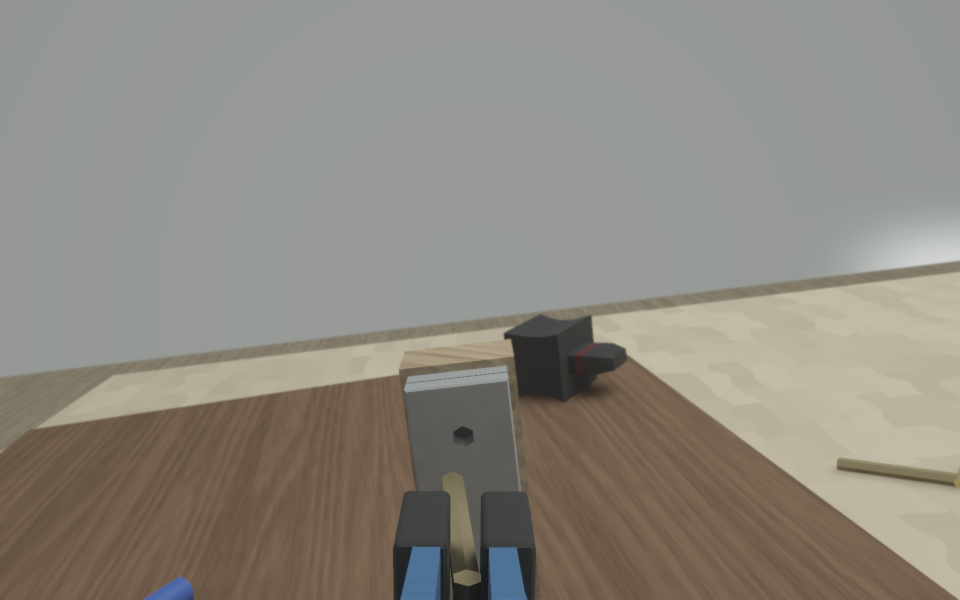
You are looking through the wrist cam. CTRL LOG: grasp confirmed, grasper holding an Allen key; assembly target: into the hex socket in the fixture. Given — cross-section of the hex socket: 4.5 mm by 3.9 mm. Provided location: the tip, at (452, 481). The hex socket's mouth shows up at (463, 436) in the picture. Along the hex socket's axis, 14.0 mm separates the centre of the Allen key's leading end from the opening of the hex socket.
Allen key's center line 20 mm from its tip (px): (459, 535)
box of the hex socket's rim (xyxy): [452, 426, 473, 447]
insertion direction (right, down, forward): [-0.01, -0.19, 0.98]
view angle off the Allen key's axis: 24°
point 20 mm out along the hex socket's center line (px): (461, 478)
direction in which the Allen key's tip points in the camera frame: [-0.09, -0.19, 0.98]
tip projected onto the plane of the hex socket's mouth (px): (454, 452)
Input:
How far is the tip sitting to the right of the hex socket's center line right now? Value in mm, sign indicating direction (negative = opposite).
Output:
-1.6
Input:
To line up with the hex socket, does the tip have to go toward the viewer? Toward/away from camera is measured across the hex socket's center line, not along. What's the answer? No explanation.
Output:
yes
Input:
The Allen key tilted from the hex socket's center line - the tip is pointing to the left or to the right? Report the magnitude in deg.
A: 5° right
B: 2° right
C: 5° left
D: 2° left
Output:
C
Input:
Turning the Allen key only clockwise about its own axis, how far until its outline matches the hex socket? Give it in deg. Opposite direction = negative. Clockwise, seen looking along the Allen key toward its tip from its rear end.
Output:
-7
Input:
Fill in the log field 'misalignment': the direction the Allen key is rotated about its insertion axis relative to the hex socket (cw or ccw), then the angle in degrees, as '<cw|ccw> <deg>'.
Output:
cw 7
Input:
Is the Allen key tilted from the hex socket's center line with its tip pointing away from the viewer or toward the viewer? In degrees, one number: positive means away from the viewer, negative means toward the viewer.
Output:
0
